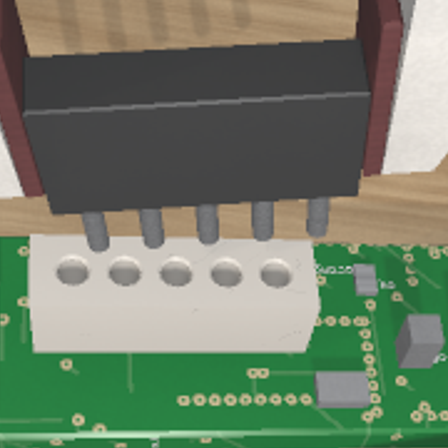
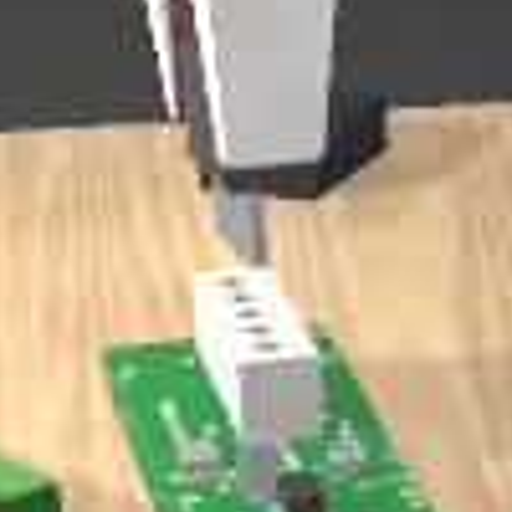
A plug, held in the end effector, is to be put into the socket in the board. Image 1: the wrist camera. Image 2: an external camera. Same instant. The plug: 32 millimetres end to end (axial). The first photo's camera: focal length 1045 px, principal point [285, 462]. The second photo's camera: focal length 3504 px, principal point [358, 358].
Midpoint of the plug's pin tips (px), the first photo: [208, 236]
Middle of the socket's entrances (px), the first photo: [176, 271]
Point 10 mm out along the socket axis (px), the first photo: [180, 232]
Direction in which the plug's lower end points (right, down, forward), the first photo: [-0.02, 0.41, 0.91]
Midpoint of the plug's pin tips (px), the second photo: [240, 250]
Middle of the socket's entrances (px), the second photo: [254, 312]
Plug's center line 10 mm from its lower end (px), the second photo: [236, 189]
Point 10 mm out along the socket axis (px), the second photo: [251, 254]
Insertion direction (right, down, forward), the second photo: [0.04, 0.94, 0.35]
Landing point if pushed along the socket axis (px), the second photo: [244, 321]
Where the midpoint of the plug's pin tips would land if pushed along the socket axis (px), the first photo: [201, 283]
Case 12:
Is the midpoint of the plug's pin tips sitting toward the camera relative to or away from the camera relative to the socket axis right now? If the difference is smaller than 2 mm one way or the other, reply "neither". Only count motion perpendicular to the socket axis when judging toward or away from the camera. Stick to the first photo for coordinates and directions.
neither
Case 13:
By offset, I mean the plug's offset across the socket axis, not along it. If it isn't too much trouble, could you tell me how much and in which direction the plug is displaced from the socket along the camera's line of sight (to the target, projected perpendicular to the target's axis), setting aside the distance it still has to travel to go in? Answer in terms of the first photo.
1.6 mm toward the camera
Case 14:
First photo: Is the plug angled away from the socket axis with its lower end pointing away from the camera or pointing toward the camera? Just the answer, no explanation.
Away
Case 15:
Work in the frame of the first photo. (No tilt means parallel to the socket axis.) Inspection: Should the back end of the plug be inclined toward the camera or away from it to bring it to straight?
The back end should be inclined 2° away from the camera.
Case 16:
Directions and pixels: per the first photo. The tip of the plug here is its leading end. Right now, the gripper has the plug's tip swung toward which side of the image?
Right
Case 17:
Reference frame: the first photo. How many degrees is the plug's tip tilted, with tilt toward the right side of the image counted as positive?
8°
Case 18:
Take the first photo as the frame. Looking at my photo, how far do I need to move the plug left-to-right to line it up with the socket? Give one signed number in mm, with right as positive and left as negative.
-4.1 mm
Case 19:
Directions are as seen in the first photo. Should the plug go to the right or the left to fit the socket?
It should go to the left.
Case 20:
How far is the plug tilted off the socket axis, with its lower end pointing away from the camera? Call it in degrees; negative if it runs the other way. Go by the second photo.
-8
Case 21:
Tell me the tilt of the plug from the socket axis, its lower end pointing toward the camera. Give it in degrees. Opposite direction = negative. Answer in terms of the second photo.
8
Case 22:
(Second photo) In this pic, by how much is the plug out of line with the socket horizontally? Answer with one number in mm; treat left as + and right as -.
+1.6 mm
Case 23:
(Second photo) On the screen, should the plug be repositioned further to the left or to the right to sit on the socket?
It should be repositioned further to the right.
